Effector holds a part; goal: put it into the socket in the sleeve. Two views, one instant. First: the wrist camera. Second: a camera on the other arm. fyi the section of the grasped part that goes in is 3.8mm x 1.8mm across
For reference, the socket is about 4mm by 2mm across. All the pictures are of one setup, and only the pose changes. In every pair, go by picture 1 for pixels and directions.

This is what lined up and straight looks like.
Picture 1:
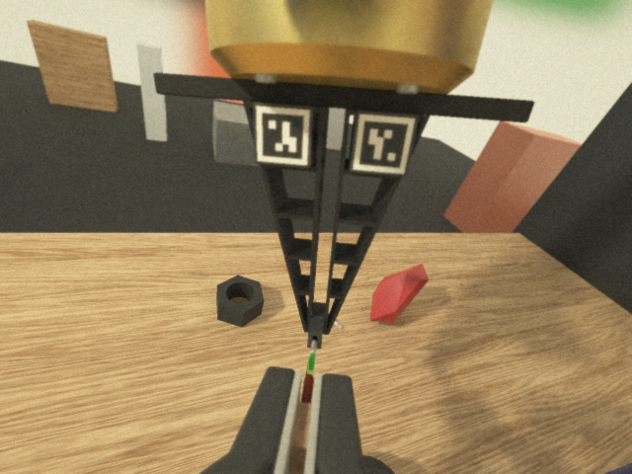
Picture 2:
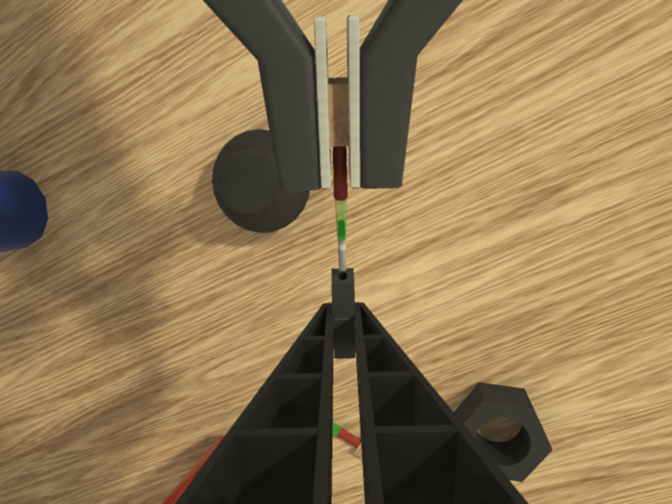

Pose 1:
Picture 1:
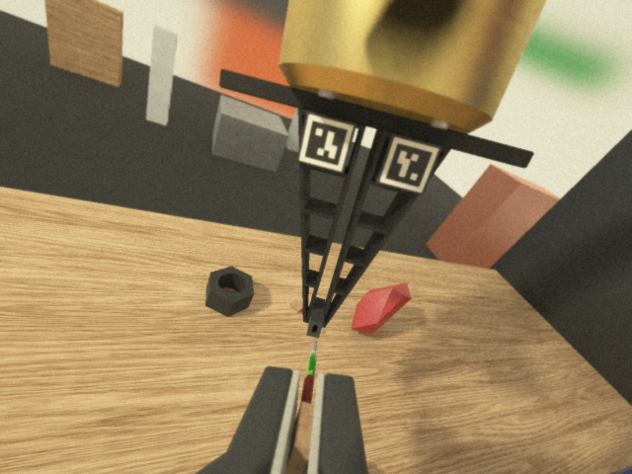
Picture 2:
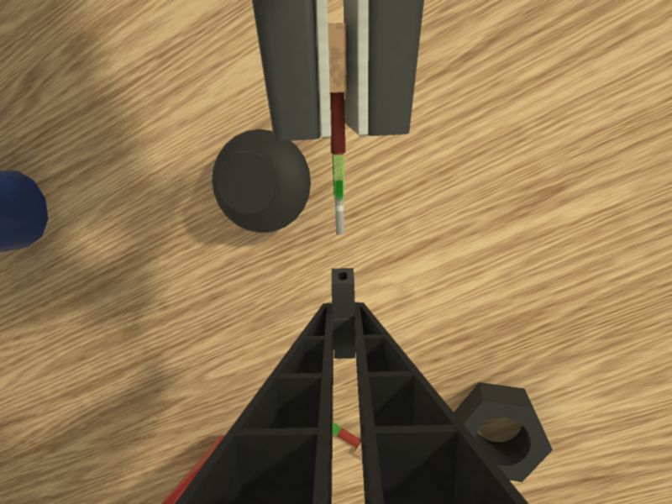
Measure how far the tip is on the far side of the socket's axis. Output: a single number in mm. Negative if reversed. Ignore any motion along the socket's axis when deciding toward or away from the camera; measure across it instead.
-1.5
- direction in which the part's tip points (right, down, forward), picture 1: [0.07, -0.28, 0.96]

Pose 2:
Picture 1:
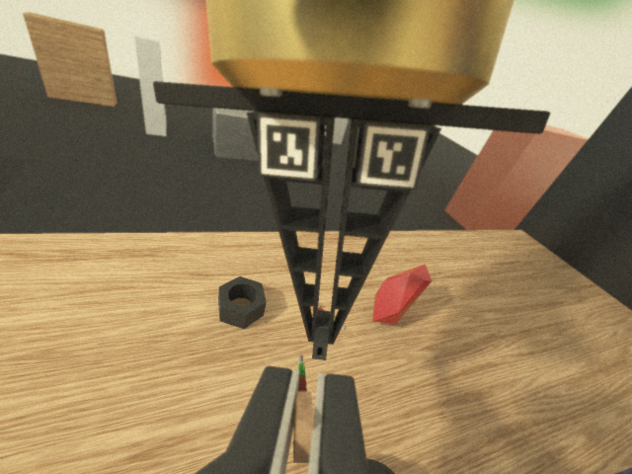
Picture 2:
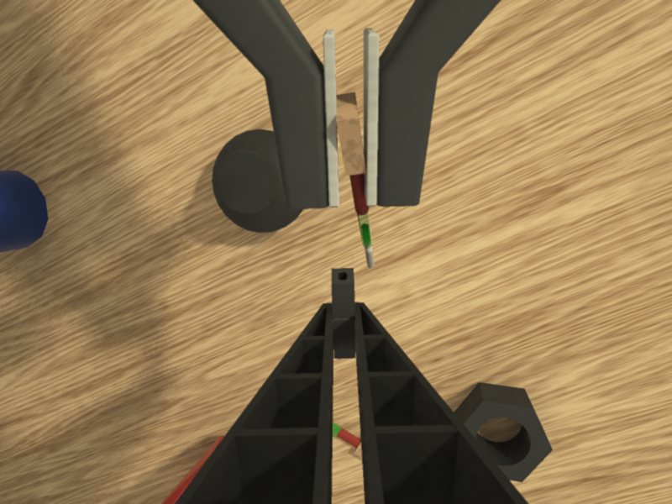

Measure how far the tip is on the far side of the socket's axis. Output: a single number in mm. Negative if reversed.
3.8
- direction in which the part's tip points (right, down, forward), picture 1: [-0.08, 0.00, 1.00]

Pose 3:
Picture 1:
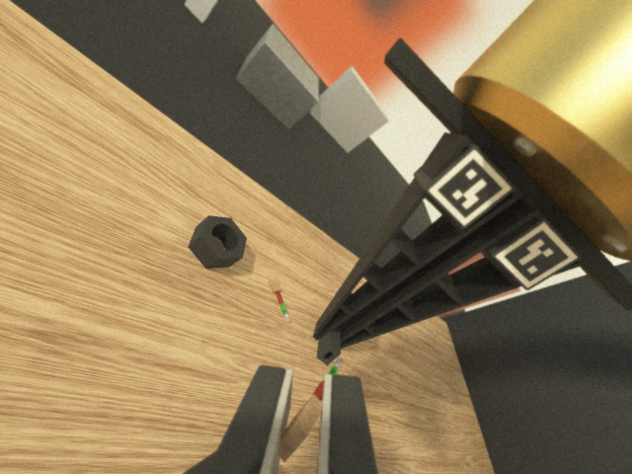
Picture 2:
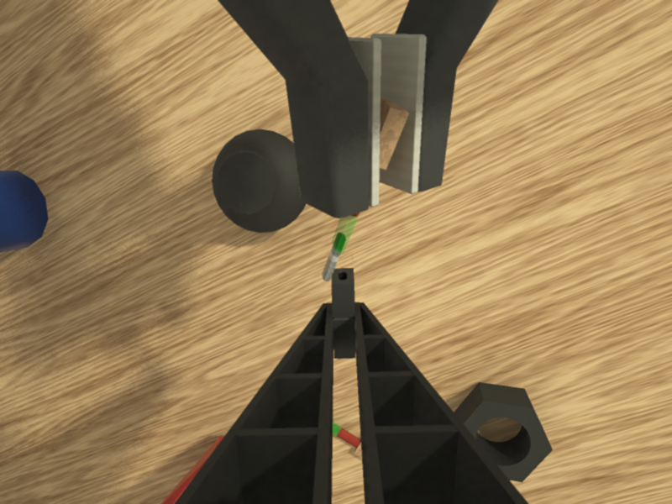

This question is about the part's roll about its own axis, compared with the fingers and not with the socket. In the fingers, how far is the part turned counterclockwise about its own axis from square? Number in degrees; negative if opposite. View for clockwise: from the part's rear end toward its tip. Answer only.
-31

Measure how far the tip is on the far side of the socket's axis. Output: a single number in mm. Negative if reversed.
1.7
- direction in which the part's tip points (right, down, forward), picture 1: [0.33, -0.03, 0.94]

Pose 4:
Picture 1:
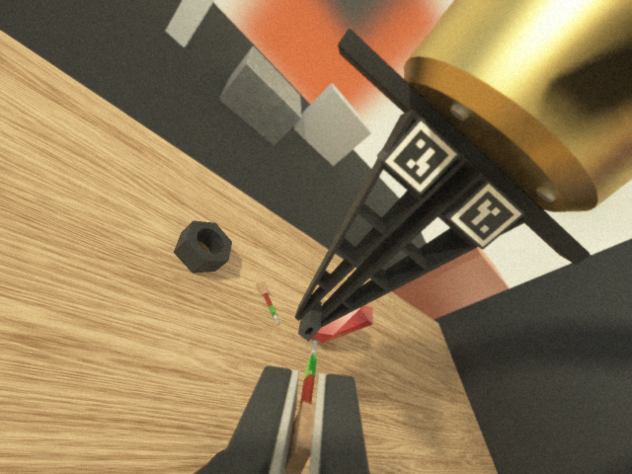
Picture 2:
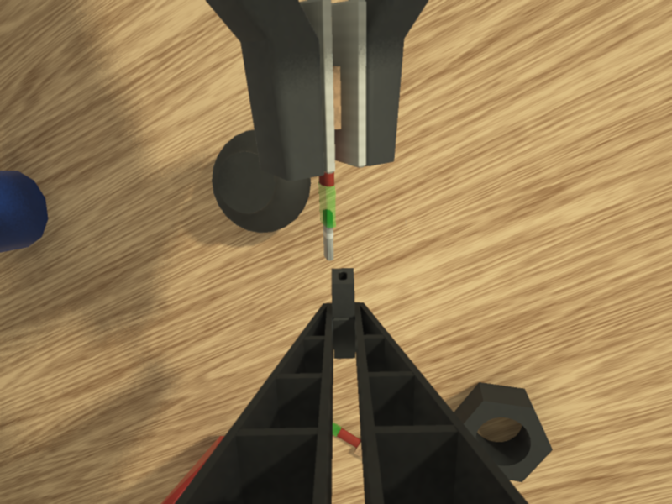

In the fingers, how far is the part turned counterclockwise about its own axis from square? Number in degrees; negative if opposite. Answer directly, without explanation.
-16

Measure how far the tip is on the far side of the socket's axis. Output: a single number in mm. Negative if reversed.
2.2
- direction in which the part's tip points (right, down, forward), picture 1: [0.07, -0.28, 0.96]

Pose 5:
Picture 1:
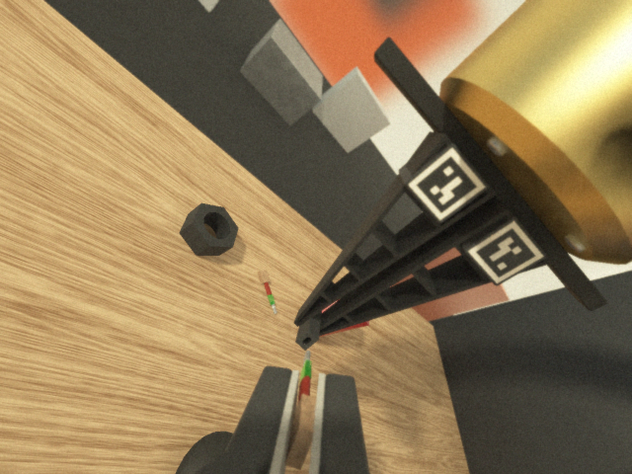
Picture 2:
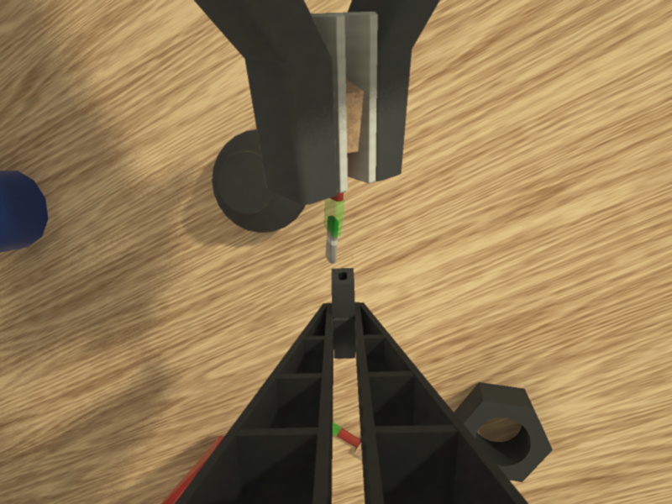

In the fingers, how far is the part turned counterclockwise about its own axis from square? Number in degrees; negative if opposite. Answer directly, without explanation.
-15

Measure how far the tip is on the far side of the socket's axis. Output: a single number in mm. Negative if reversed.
3.4
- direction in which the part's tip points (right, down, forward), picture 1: [0.00, -0.09, 1.00]
